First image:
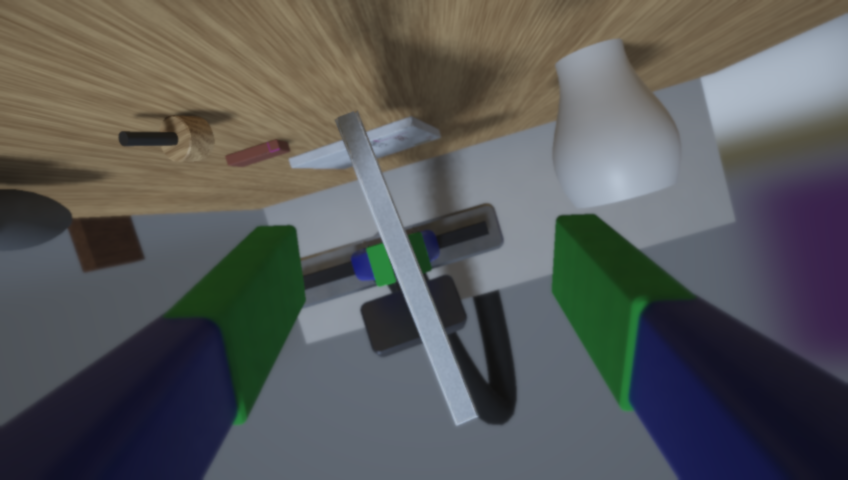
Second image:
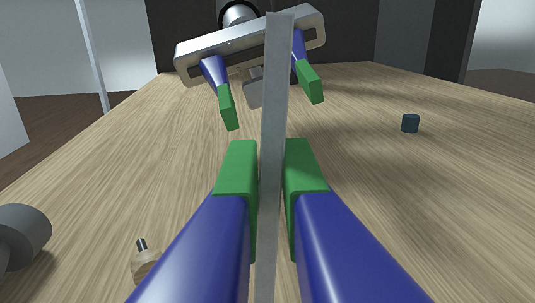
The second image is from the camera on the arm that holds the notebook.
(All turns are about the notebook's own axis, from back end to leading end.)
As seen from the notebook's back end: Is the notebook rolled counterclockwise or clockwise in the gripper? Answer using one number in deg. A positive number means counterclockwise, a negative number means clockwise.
-5

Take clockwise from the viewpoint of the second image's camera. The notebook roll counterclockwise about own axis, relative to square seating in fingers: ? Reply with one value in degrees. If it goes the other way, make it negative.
-5

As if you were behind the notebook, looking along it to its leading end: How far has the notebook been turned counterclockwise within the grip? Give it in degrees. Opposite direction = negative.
-5

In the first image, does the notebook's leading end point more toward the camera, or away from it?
Toward
